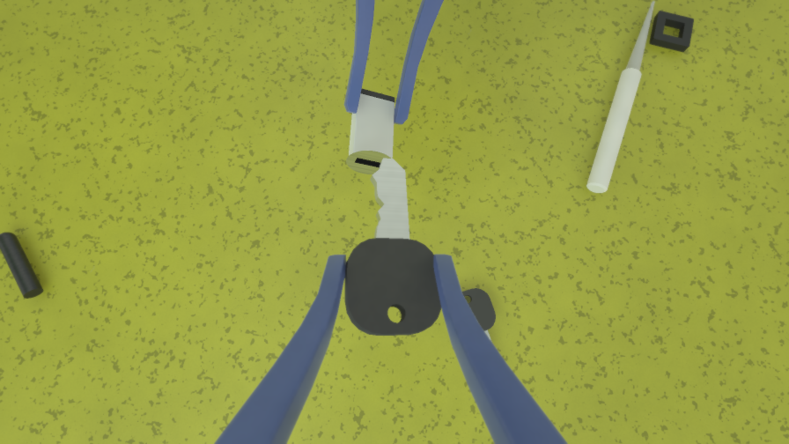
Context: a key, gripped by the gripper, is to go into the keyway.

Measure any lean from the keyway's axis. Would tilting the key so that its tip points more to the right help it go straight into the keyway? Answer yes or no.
yes
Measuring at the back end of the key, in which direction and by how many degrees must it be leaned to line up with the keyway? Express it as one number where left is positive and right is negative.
+5°
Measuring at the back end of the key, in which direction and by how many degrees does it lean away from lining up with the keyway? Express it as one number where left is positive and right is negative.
-5°
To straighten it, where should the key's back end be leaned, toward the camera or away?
It should be leaned toward the camera.
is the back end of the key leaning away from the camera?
yes
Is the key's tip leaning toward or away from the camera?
It's leaning toward the camera.
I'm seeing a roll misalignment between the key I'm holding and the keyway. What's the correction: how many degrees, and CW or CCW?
6° CW
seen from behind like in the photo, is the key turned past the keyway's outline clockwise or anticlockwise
anticlockwise
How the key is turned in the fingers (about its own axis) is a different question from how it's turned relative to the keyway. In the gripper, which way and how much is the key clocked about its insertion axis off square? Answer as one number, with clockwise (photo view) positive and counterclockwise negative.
14°
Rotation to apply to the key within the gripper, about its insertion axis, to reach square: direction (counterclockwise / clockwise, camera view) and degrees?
counterclockwise, 14°
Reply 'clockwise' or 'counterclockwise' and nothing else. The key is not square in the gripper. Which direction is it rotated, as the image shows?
clockwise
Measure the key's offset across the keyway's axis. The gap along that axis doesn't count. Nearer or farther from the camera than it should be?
nearer
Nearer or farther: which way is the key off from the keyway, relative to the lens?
Nearer
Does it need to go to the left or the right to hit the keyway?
left
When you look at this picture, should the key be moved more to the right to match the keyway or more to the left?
left
